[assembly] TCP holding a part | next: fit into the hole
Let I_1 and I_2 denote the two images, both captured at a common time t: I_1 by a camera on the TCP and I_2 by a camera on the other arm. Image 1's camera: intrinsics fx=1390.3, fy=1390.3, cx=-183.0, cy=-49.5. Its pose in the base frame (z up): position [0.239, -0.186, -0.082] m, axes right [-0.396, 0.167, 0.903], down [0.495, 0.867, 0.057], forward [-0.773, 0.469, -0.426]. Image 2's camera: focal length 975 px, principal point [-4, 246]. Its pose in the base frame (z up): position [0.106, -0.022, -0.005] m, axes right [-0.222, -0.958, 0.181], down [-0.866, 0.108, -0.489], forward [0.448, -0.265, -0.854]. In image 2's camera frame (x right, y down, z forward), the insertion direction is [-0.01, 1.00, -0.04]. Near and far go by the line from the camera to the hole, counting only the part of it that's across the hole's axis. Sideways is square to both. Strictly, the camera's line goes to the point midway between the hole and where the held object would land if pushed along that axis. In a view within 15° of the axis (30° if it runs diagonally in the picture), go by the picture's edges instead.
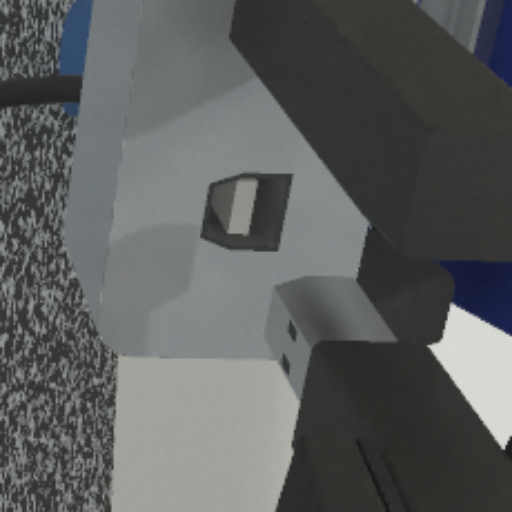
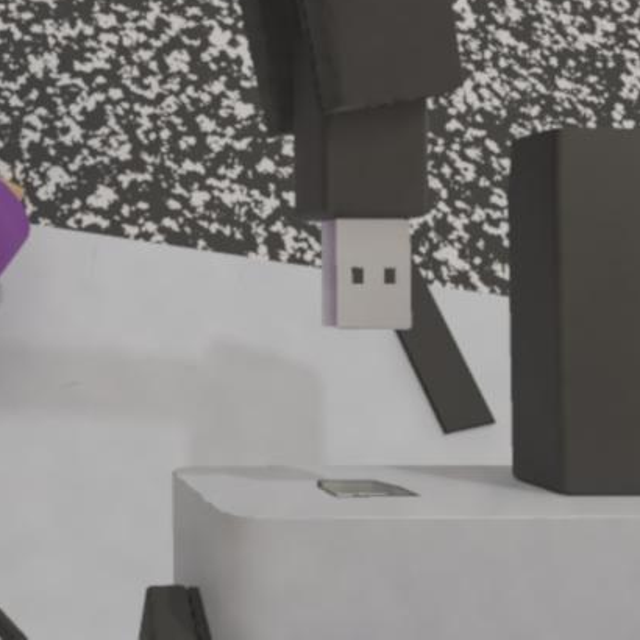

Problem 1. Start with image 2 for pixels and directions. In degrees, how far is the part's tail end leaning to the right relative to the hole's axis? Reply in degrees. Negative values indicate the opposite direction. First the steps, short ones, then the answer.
Tip at [360, 328]
20 mm back along its center line: [358, 147]
If it were straight, that would be at [358, 147]
The difference has a component of 0.3 px to the right
At about 9.6 px/mm, that's 0.3 / 9.6 = 0.0 mm
Its tail end leans asin(0.0 / 20) = 0° that way
=> 0
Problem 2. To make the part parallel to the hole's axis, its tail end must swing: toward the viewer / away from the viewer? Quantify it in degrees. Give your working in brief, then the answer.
If it were straight, the part would be seen about 88° from end-on
It's seen about 88° from end-on
Its tail end leans 88 - 88 = 0°
=> 0°
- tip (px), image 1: [305, 310]
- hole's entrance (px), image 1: [245, 212]
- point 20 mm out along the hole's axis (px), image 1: [315, 327]
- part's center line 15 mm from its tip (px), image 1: [371, 418]
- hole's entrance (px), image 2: [361, 488]
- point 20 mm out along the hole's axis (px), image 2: [359, 305]
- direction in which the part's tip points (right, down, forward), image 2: [-0.01, 1.00, -0.04]
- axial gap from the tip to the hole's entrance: 17.5 mm
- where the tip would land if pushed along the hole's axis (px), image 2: [361, 488]
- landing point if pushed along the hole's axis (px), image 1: [245, 211]
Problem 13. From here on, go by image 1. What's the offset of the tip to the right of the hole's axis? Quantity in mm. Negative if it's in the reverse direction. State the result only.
0.0
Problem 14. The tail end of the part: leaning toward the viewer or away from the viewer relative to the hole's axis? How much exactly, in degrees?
0°
